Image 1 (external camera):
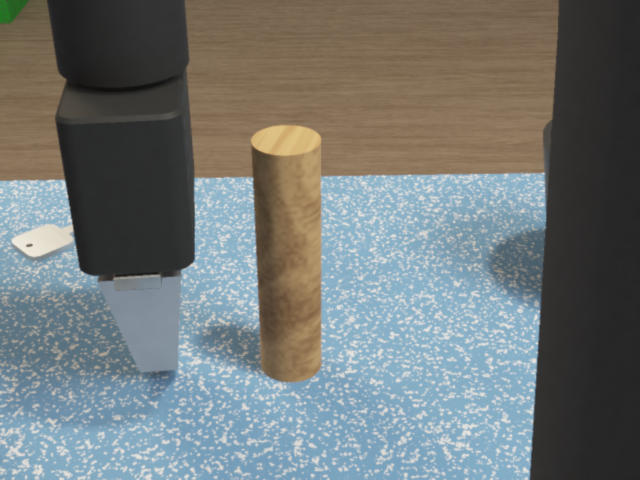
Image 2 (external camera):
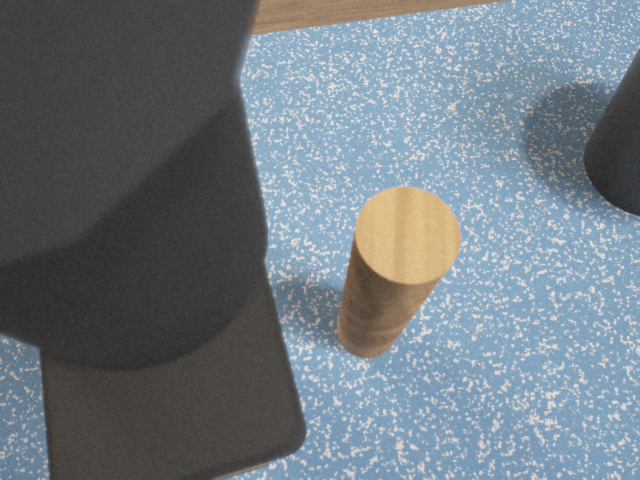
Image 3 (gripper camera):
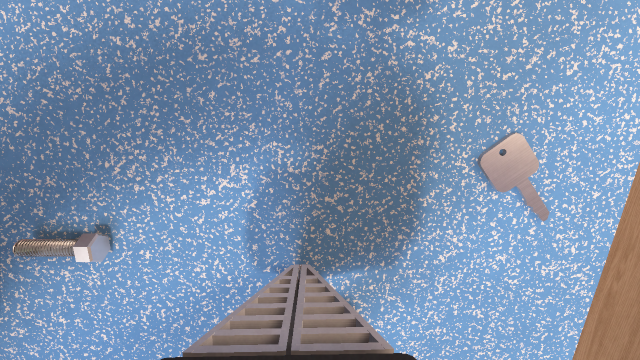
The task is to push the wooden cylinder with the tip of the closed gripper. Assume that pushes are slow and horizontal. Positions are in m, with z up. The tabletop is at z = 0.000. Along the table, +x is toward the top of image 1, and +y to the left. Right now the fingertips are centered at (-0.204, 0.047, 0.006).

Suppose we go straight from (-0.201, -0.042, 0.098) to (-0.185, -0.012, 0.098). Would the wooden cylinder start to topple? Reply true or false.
true
